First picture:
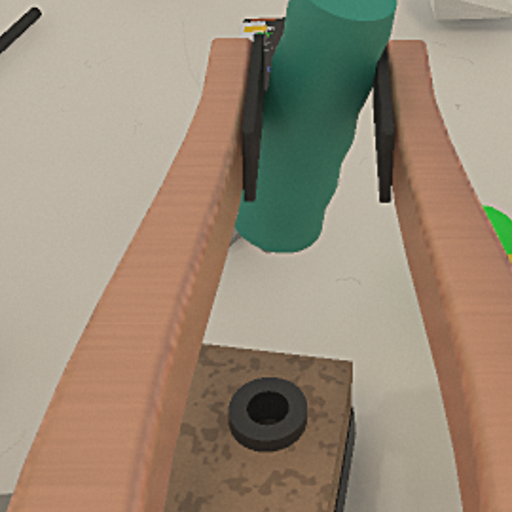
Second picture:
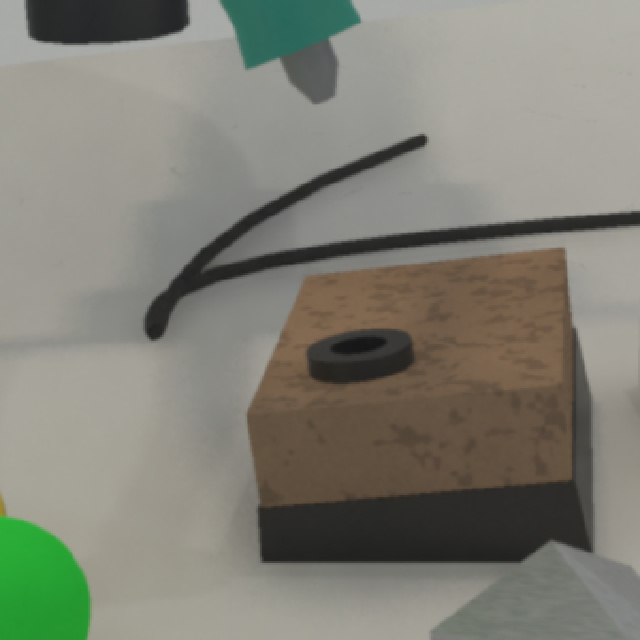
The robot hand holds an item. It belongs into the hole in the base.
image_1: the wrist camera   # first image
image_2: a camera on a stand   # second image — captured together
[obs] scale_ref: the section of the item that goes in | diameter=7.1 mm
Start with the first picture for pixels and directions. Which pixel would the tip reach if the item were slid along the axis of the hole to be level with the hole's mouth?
(269, 388)
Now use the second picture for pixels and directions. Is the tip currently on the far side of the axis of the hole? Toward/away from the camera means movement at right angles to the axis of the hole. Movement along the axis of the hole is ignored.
no
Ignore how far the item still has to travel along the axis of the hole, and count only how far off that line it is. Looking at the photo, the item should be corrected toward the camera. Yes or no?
No
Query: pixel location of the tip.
(324, 100)
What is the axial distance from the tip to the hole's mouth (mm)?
35.6
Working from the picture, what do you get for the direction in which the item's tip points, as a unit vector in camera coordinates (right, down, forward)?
[0.38, 0.90, 0.20]
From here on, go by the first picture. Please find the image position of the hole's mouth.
(268, 407)
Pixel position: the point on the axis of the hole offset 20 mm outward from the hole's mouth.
(266, 330)
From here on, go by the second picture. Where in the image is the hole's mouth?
(358, 345)
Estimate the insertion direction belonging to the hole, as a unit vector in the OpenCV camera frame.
[0.15, 0.93, 0.33]
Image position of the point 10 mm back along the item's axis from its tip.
(297, 29)
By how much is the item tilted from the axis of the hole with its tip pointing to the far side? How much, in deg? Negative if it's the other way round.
-6
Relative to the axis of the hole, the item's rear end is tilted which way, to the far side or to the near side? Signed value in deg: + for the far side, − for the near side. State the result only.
6
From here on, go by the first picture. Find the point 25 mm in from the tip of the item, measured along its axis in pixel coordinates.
(299, 144)
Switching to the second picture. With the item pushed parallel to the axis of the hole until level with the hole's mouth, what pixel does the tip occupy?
(360, 354)
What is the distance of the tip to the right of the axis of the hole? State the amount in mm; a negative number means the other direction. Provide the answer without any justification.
0.1
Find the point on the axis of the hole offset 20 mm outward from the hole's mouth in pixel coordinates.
(339, 206)
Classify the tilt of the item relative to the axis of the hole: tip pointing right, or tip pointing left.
right
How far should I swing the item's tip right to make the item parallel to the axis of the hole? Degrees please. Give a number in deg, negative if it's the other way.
-14
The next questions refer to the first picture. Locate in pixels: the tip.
(267, 246)
